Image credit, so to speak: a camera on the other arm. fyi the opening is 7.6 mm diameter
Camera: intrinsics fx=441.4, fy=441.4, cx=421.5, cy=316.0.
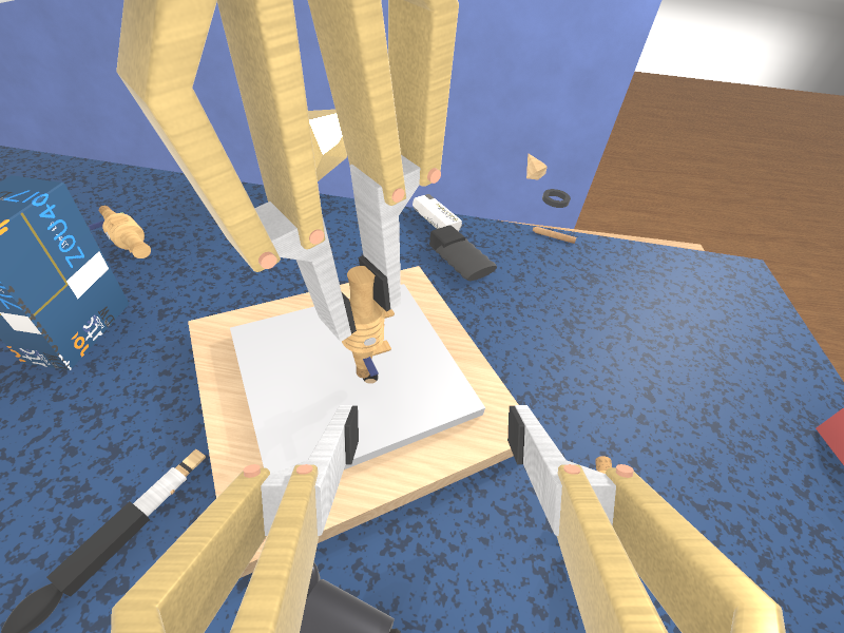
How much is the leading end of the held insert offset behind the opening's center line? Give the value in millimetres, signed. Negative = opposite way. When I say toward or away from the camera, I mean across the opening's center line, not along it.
-2.9
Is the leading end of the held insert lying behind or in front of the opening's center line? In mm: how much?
In front, 2.9 mm
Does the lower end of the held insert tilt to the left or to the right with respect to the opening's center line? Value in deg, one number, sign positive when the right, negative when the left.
0
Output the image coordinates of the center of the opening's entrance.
(370, 377)
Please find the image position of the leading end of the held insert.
(363, 372)
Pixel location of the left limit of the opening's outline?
(362, 377)
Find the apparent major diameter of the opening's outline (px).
16 px
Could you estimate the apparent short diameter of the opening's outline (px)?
12 px
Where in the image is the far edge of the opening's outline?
(370, 371)
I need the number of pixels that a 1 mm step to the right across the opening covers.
2.1
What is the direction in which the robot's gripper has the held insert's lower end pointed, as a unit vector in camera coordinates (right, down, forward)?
[-0.08, 0.70, 0.71]
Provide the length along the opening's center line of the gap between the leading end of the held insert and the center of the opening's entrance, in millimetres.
7.7 mm
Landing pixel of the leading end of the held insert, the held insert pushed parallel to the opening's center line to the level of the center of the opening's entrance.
(363, 382)
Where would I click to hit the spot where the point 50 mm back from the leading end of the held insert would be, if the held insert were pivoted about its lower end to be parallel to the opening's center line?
(361, 294)
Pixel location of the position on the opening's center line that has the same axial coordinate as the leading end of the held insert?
(370, 367)
